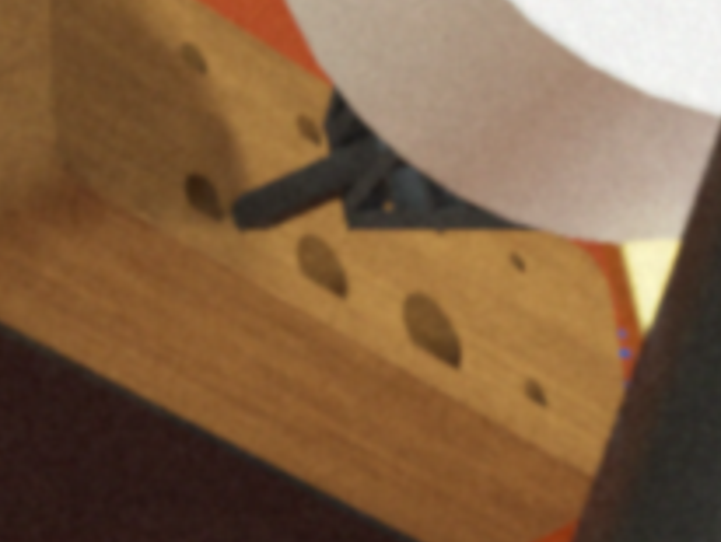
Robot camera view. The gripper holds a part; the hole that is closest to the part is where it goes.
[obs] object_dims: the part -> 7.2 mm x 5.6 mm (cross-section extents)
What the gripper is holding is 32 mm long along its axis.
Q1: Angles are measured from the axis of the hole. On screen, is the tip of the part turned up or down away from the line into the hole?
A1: up
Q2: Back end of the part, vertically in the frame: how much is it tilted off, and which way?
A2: 4°, down
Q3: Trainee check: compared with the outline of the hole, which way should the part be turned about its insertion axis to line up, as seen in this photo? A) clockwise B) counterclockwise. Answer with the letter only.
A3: A
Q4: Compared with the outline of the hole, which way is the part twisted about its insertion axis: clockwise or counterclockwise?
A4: It's twisted counterclockwise.
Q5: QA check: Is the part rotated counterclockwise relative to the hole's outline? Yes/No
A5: Yes
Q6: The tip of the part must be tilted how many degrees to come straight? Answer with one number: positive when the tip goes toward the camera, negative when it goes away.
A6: +18°
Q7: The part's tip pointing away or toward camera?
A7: away
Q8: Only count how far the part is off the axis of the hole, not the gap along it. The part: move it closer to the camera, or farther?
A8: Closer
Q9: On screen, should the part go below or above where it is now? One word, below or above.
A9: above
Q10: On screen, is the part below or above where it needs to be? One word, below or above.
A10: below
